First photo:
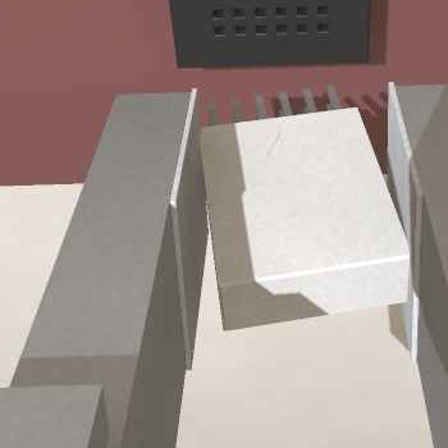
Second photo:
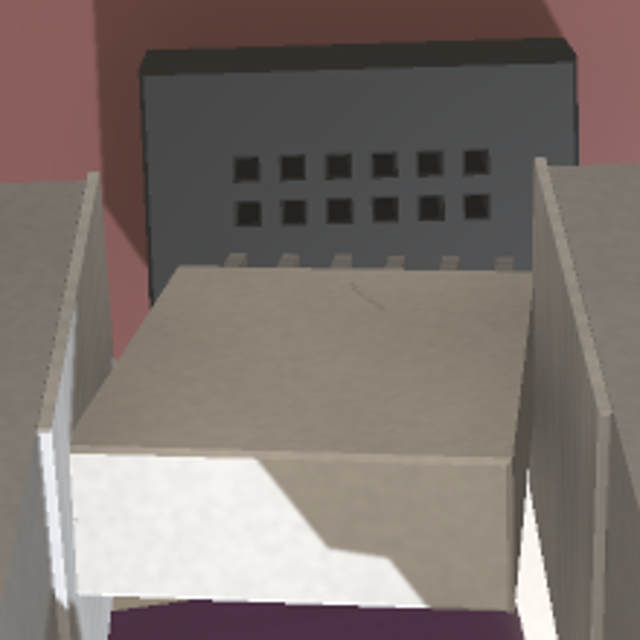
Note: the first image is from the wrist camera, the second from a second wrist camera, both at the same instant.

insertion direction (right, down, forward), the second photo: [-0.01, -0.18, 0.98]
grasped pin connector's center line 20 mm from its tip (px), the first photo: (294, 201)
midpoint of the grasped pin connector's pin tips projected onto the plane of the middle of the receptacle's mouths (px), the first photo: (271, 16)
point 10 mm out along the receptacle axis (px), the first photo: (271, 57)

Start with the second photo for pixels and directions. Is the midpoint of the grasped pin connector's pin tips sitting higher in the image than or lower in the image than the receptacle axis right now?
lower

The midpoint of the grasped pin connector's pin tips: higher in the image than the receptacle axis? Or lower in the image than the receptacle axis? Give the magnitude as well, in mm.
0.9 mm lower
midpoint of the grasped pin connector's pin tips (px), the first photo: (271, 105)
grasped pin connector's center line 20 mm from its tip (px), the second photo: (329, 407)
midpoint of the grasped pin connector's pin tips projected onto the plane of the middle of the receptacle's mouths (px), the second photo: (361, 199)

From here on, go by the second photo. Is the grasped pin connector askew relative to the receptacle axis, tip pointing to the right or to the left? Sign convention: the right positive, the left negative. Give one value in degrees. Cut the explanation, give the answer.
9

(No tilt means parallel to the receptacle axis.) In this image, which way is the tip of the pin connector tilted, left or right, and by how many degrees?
Right, 9 degrees
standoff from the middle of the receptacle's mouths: 22.6 mm
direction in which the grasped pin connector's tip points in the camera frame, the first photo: [-0.17, -0.54, 0.82]
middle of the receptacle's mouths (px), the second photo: (361, 187)
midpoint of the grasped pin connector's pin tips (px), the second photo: (371, 288)
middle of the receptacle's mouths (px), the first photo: (271, 21)

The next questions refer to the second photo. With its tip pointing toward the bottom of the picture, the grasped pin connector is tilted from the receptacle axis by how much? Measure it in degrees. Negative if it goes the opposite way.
-2

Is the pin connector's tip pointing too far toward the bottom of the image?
No

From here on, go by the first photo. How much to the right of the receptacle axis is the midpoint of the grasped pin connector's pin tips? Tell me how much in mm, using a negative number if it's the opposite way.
0.0
